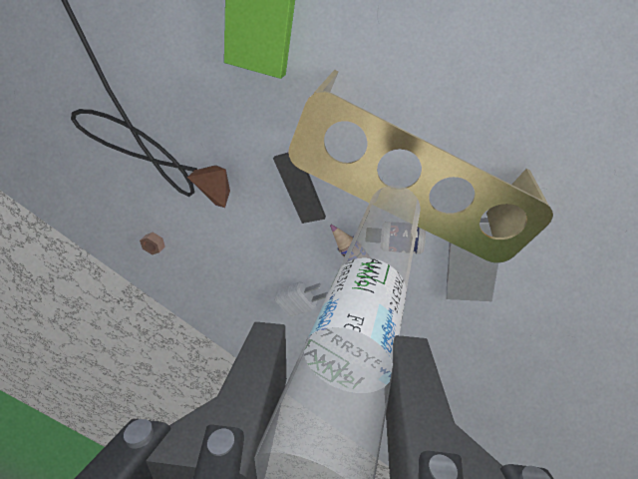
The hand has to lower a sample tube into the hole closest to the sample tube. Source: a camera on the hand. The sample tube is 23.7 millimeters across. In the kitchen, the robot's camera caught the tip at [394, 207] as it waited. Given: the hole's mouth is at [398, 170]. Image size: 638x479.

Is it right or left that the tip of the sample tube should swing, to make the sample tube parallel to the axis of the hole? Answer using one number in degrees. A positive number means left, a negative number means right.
4

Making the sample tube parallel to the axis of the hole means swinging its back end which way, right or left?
right

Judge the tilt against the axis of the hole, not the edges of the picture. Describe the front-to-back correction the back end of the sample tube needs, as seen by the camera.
Leaning away from the camera

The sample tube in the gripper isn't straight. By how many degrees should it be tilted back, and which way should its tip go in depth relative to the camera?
6°, tip toward the camera

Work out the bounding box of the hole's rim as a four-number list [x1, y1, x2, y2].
[377, 149, 421, 189]

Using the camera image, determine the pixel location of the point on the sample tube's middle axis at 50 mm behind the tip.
[376, 266]

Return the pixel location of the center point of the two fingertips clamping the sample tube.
[337, 359]

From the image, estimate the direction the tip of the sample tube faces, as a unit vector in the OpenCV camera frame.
[0.30, -0.50, 0.81]
